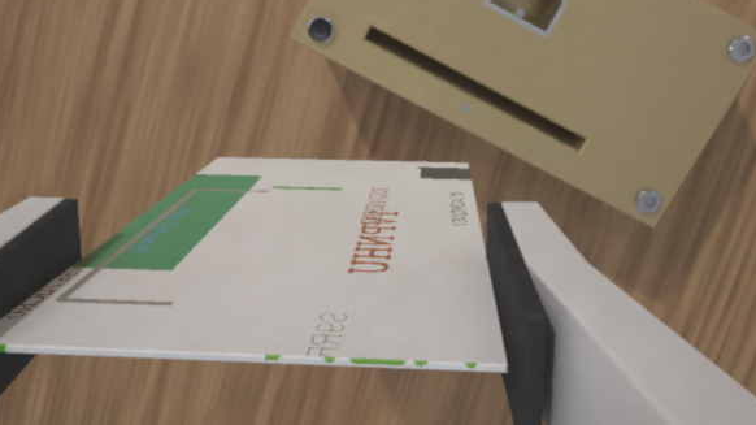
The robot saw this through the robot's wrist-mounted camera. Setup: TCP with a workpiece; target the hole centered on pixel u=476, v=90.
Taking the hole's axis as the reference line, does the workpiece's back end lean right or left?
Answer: left
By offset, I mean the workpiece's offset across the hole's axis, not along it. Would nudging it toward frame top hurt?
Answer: No
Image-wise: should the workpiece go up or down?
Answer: Up
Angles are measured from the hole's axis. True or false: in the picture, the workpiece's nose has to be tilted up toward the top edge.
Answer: True
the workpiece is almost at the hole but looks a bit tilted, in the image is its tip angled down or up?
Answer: its tip is angled down.
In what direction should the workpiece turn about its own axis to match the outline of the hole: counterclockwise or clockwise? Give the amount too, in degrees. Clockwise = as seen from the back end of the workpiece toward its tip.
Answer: clockwise, 27 degrees
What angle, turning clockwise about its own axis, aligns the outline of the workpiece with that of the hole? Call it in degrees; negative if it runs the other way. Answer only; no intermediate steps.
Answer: 27
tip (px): [342, 161]
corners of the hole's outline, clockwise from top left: [371, 26], [586, 139], [579, 152], [364, 39]
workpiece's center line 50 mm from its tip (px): [299, 238]
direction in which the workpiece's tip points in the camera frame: [0.06, -0.09, 0.99]
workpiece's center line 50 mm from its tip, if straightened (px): [317, 260]
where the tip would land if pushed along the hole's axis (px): [346, 146]
